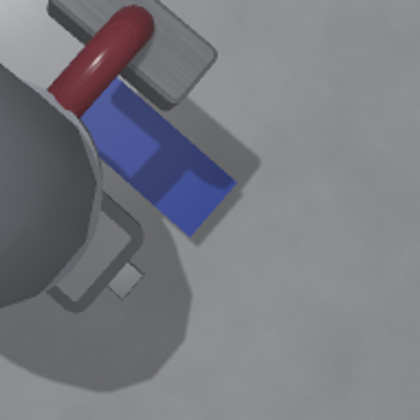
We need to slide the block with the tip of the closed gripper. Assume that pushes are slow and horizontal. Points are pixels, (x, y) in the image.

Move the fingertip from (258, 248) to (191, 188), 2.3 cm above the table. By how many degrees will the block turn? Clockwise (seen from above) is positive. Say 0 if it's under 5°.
0
